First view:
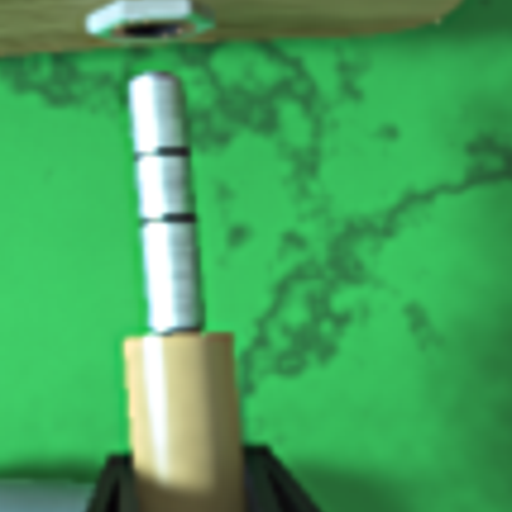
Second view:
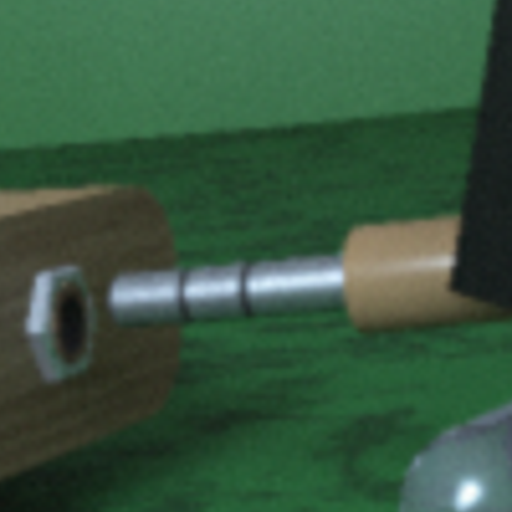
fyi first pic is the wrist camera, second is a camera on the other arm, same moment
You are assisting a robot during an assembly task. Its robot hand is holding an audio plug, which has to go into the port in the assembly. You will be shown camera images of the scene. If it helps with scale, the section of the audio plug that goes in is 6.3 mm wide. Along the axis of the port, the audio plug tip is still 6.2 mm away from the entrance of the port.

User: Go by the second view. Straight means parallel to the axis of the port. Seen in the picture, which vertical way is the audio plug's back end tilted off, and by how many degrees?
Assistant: Up, 2°
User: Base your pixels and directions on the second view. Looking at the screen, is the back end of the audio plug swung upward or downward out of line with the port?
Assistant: upward
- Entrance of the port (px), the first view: [153, 30]
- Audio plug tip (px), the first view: [155, 76]
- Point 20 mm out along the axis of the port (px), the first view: [167, 197]
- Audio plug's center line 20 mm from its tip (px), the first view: [171, 248]
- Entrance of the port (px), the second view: [71, 323]
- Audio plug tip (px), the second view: [116, 301]
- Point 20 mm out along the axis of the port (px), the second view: [230, 317]
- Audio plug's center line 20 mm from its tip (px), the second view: [278, 288]
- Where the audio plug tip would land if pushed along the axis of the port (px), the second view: [68, 303]
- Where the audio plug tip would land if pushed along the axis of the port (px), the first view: [150, 25]
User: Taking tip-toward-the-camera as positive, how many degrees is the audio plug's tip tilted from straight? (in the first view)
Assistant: -2 degrees
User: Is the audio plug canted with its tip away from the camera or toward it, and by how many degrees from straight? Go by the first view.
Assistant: Tip away from the camera, 2°
